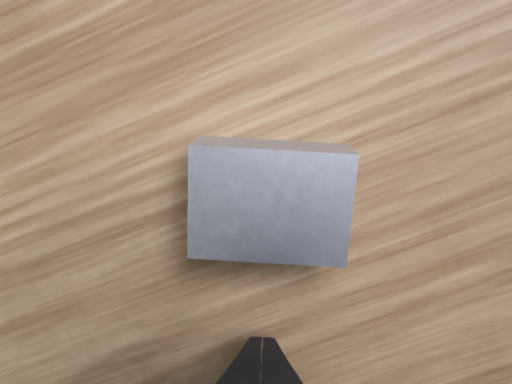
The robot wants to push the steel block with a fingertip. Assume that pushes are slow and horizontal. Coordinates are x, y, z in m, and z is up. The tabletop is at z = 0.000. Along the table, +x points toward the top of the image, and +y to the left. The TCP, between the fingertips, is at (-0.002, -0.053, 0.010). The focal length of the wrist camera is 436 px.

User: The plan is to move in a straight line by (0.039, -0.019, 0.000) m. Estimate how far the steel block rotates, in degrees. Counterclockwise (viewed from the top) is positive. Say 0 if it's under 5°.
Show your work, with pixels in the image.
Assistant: The push goes from (262, 344) to (335, 214).
In the image, it goes mostly up.
The center of mass is at (269, 199).
The push's line passes right of the center of mass.
Pushing up, right of the center of mass, turns it counterclockwise.
Answer: 33
